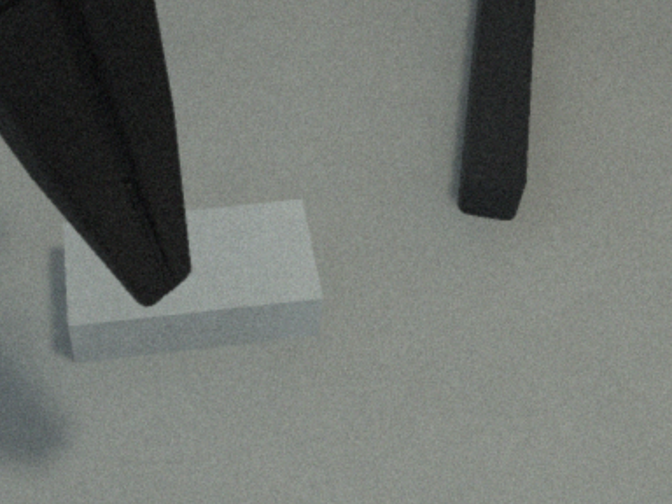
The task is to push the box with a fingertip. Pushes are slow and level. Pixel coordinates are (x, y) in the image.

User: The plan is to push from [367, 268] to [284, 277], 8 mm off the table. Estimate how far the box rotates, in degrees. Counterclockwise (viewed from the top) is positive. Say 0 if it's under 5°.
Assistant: 0
